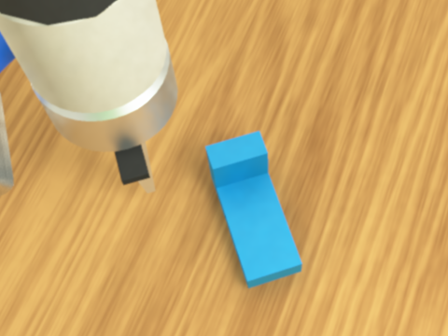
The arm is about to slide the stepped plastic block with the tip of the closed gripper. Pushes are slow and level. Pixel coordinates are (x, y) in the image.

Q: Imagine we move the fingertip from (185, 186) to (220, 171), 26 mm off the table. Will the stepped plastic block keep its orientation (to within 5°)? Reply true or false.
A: false
